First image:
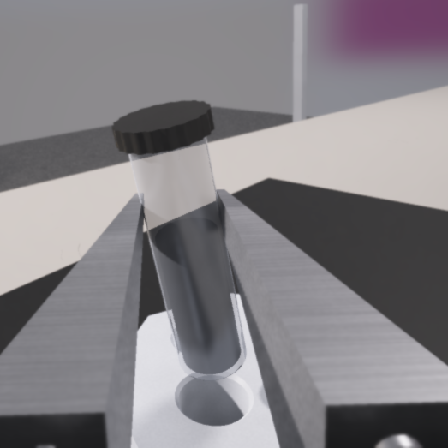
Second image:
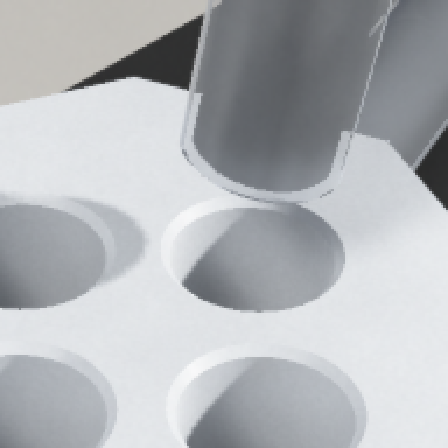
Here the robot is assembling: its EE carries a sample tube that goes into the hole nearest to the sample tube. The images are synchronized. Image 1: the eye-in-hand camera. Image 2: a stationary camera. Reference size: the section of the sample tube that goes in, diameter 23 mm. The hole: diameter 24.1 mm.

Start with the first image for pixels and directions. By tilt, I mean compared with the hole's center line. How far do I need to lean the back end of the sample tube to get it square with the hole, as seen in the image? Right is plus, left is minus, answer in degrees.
8°

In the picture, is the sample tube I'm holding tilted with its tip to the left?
No

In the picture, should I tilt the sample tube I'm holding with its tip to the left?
Yes

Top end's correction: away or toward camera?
away
